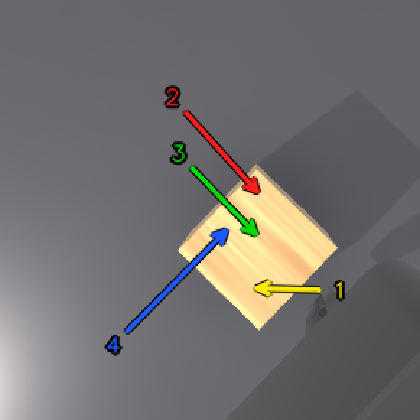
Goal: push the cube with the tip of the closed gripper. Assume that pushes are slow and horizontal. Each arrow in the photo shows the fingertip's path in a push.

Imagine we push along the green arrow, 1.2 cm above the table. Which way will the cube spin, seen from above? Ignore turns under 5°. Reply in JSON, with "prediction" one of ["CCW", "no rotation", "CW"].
{"prediction": "no rotation"}
